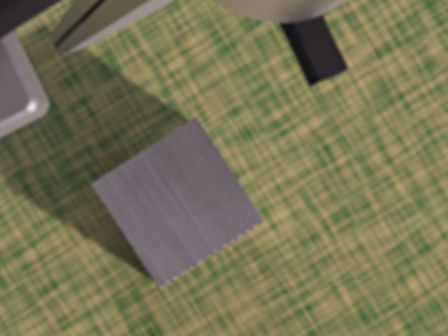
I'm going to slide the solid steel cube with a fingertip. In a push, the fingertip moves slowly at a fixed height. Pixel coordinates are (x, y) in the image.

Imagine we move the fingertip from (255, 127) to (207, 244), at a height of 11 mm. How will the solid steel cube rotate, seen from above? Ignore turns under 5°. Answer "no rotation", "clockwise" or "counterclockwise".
clockwise
